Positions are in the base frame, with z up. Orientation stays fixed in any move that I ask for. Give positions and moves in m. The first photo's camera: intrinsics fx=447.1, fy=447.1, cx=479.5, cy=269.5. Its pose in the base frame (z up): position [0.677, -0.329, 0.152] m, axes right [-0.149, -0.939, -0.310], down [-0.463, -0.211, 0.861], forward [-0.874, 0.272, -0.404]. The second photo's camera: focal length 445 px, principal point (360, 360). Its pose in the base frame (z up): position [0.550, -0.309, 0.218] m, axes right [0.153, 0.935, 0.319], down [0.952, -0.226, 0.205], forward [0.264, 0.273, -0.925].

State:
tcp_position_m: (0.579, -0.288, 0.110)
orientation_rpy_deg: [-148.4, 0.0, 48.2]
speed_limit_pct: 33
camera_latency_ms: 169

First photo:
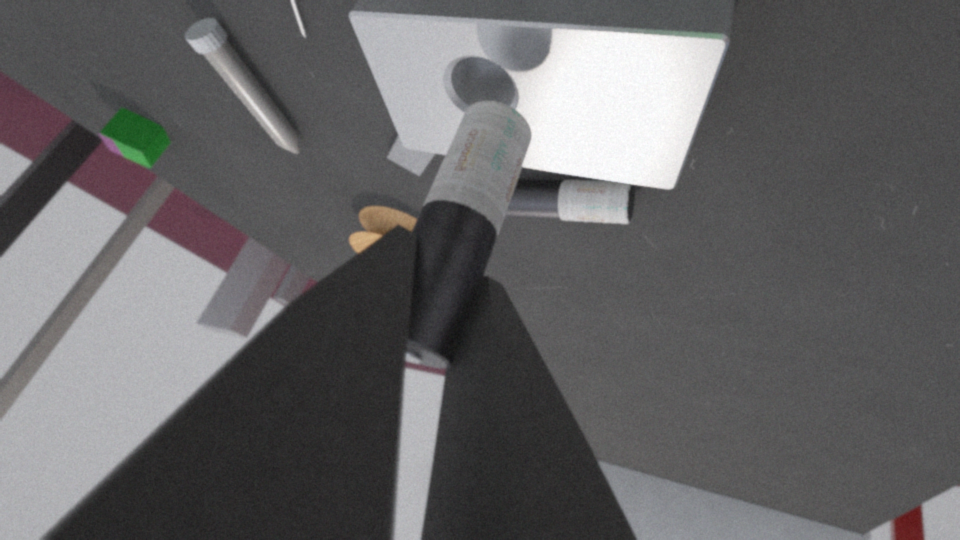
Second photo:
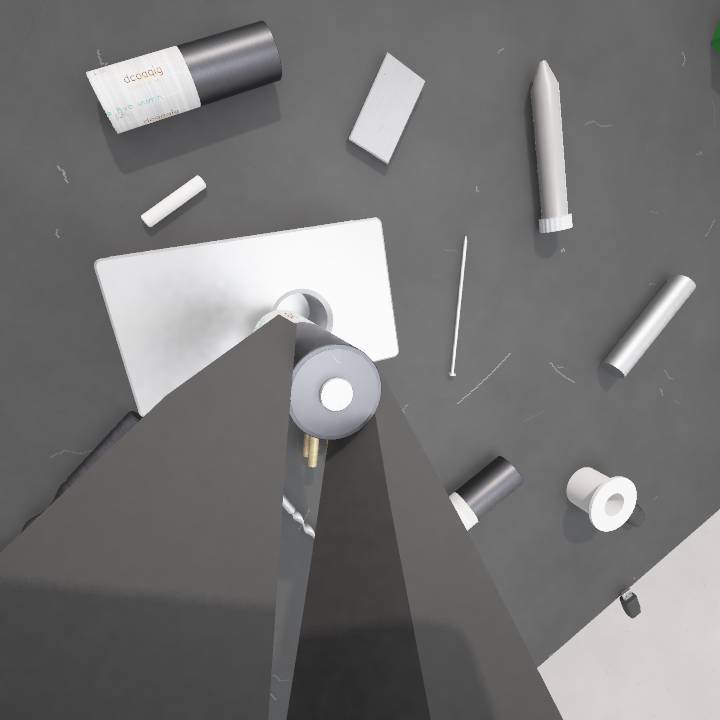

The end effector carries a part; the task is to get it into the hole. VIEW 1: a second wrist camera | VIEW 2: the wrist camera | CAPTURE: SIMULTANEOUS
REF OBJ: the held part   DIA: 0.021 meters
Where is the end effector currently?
(0.579, -0.288, 0.110)

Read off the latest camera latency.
169 ms
